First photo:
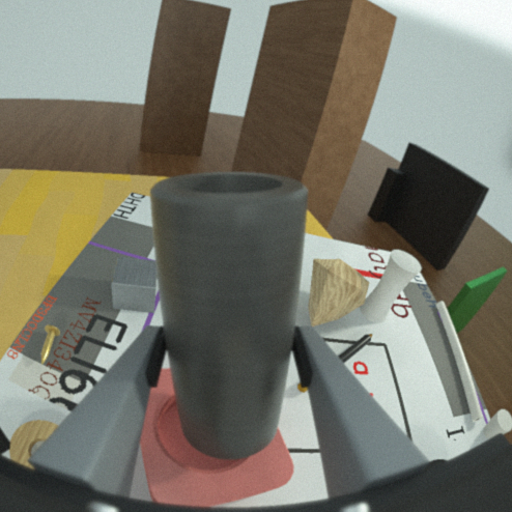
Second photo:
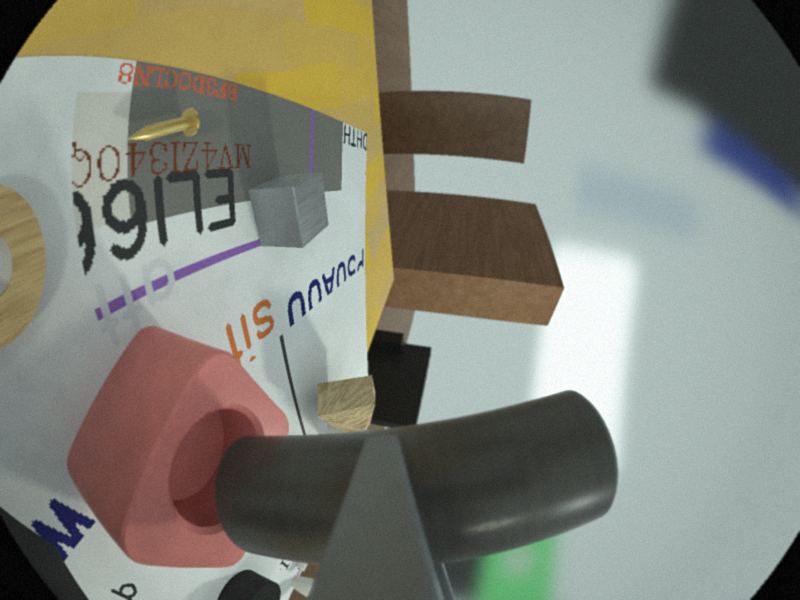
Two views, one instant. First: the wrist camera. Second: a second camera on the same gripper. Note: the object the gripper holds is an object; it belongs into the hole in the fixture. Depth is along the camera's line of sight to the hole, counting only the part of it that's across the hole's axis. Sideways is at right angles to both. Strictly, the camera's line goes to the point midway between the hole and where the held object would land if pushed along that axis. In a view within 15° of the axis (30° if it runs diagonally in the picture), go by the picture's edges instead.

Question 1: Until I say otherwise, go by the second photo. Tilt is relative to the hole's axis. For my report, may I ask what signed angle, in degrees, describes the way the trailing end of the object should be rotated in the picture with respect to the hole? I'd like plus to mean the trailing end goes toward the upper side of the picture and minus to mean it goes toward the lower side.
-16.7°
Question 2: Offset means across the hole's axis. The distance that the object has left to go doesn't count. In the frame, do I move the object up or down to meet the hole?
up
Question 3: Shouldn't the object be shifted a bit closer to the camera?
Yes
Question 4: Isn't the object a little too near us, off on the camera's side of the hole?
No
